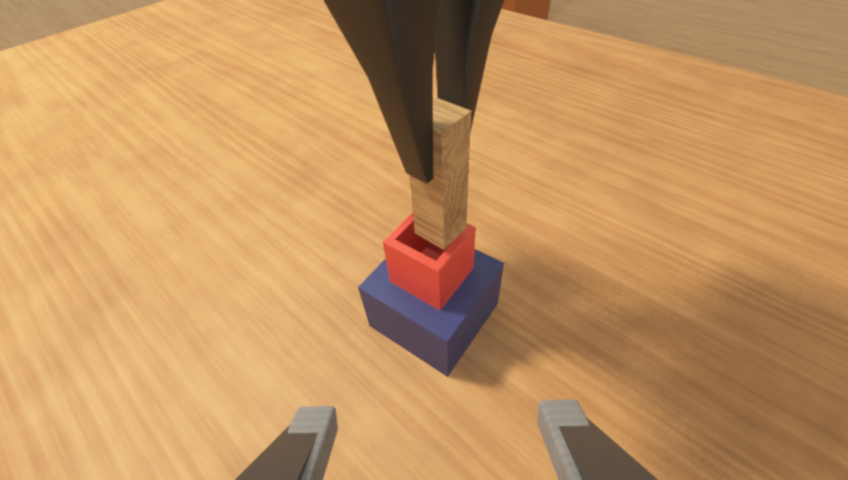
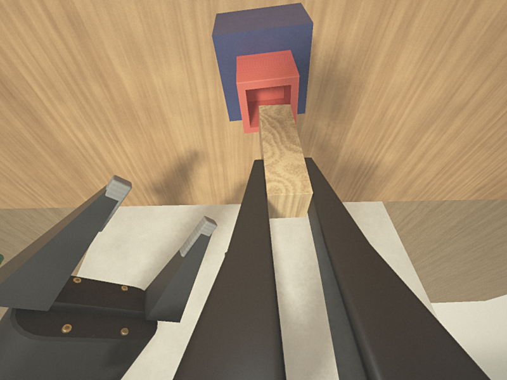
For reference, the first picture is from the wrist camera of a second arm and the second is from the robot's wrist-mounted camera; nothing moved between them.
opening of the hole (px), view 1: (429, 233)
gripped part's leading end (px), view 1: (440, 230)
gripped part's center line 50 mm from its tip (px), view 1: (438, 133)
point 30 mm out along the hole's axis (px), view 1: (426, 182)
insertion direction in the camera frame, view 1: [0.05, 0.66, 0.75]
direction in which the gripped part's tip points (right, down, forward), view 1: [0.05, 0.66, 0.75]
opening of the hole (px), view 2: (269, 107)
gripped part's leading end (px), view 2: (273, 118)
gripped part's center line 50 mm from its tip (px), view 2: (285, 191)
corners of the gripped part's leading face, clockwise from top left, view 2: (258, 105), (290, 104), (287, 130), (258, 131)
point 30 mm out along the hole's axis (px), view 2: (274, 145)
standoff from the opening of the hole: 3 mm
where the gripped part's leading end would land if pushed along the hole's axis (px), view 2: (273, 115)
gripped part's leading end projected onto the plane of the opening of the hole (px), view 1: (440, 235)

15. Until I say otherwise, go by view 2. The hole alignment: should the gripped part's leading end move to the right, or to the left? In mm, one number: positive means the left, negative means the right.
2

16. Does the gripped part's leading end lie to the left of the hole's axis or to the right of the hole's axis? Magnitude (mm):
right, 2 mm

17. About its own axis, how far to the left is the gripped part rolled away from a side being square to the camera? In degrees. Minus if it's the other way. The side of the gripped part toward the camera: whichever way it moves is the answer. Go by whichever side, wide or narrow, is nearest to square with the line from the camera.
-11

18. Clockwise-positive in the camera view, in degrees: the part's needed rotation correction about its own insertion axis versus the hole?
-4°

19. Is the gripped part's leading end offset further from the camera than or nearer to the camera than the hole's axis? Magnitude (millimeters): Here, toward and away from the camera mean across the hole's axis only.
further, 5 mm

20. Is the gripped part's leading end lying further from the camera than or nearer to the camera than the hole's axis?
further

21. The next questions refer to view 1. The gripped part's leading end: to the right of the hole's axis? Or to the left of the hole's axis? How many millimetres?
right, 5 mm
